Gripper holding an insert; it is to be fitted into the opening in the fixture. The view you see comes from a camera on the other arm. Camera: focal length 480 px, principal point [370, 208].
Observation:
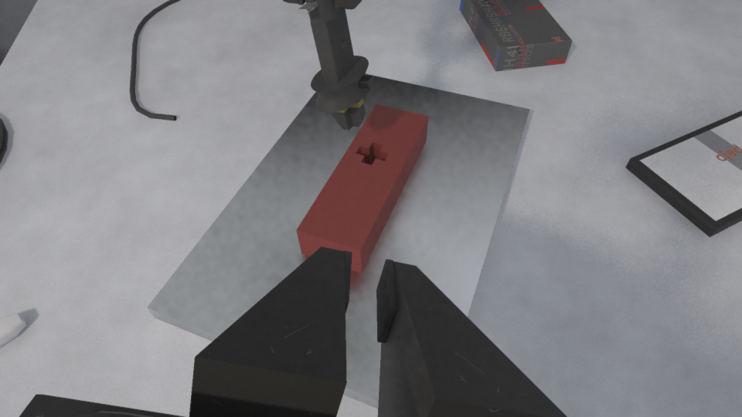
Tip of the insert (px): [351, 124]
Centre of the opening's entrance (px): [372, 153]
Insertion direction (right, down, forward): [0.02, 0.65, 0.76]
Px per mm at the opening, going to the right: 1.8
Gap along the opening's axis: 23.7 mm
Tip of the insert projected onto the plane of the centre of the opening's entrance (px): [353, 158]
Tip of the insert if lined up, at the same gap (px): [371, 119]
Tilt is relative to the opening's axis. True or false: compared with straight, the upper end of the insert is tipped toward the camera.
False
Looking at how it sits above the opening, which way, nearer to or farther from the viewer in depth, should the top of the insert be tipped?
Toward the viewer
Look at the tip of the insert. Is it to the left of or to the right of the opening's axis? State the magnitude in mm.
Left, 10.5 mm
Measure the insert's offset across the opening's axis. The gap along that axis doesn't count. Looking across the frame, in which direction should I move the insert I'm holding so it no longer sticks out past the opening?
To the right.
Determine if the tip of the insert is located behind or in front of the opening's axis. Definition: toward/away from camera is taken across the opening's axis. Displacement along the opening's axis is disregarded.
In front
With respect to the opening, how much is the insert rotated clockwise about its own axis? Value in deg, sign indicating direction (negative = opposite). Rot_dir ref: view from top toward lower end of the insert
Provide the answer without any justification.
+1.2
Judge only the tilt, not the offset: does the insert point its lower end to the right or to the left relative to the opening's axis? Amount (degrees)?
Right, 7.3 degrees
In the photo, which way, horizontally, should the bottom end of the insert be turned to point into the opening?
Left
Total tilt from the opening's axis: 12.1 degrees
